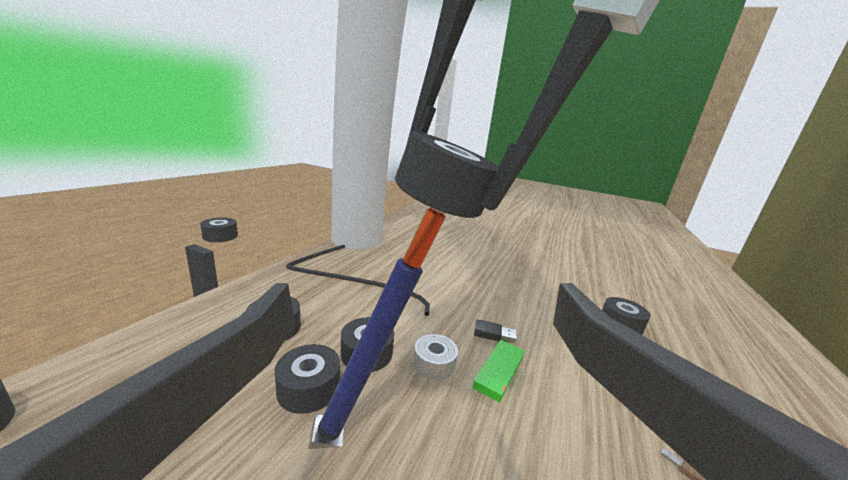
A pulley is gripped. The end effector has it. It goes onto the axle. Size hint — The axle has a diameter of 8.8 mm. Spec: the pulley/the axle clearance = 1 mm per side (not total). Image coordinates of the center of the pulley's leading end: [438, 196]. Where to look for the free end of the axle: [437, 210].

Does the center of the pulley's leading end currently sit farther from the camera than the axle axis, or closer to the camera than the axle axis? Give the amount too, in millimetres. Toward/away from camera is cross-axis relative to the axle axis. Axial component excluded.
Unclear from this view: somewhere between 13.0 mm closer and 3.0 mm closer. I'd look again from closer, or from another side.
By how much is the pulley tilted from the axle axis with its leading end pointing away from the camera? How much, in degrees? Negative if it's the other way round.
6
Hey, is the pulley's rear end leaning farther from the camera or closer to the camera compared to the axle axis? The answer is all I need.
closer
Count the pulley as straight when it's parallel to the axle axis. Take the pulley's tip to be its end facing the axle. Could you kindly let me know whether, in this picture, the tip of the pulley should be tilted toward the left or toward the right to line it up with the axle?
The tip should be tilted toward the left.
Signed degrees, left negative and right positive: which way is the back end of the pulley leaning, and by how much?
-3°
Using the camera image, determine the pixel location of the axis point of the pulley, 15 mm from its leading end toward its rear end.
[453, 160]
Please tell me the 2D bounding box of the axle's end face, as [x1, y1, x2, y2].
[431, 206, 444, 213]
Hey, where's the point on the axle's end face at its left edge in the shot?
[431, 206]
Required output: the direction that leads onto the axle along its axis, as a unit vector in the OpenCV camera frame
[-0.43, 0.86, 0.29]
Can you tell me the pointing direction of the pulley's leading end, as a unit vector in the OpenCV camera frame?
[-0.36, 0.85, 0.39]
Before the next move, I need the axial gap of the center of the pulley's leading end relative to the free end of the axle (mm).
6.2 mm
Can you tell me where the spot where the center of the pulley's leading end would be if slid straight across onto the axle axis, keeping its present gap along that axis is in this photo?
[444, 196]
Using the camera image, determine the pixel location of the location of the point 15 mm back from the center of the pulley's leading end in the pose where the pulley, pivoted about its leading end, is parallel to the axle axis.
[455, 160]
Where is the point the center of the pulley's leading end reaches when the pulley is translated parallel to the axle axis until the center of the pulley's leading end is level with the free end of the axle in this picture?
[431, 210]
